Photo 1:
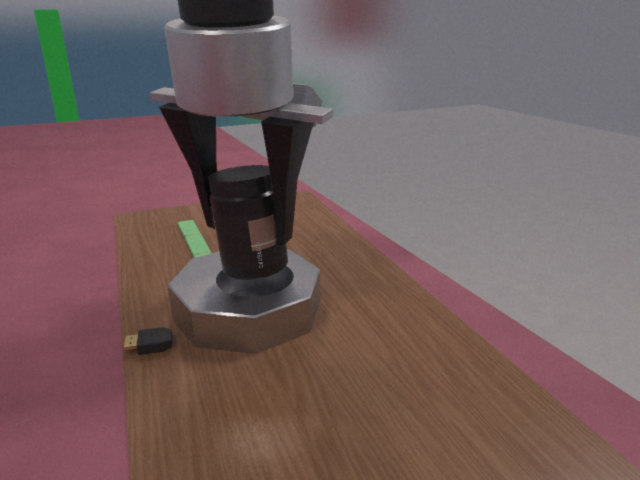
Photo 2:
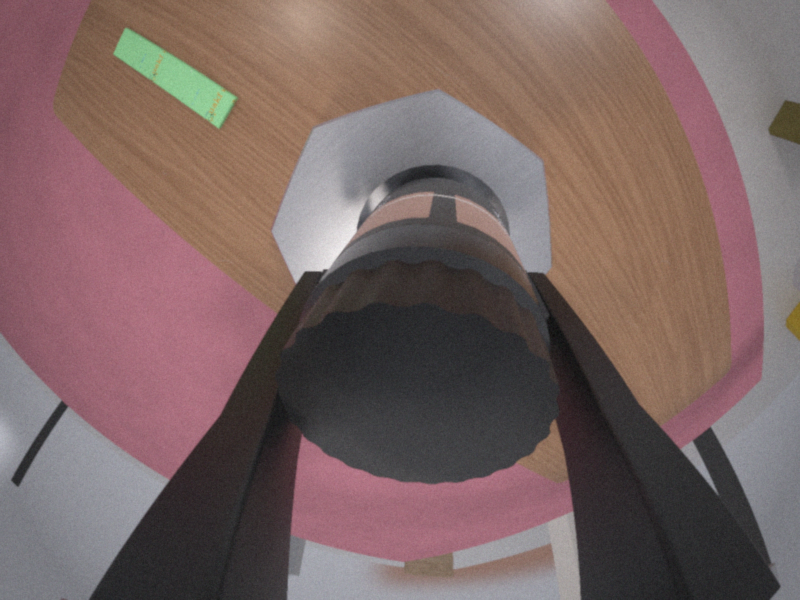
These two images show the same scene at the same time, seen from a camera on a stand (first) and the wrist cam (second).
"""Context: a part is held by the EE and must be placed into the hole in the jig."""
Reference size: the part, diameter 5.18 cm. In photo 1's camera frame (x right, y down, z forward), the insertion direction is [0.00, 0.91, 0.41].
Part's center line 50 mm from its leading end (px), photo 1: (246, 206)
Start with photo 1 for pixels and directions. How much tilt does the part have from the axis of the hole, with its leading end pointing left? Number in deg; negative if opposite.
-5
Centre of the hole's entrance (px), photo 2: (433, 242)
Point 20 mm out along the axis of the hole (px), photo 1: (253, 254)
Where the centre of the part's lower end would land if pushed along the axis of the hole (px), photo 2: (434, 238)
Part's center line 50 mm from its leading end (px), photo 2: (425, 331)
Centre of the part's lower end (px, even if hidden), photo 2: (435, 246)
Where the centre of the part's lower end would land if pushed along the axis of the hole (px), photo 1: (256, 276)
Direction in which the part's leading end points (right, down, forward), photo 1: [0.09, 0.93, 0.36]
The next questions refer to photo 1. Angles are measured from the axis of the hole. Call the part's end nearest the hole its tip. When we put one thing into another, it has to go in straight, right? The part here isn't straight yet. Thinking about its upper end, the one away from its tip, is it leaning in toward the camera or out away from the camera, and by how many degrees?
Out away from the camera, 3 degrees.
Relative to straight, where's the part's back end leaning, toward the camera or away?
It's leaning away from the camera.
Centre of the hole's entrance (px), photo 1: (255, 277)
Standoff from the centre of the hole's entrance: 9 mm
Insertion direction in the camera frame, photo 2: [0.04, -0.54, 0.84]
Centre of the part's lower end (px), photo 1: (255, 266)
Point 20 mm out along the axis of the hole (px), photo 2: (437, 265)
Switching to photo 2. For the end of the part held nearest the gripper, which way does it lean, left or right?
left
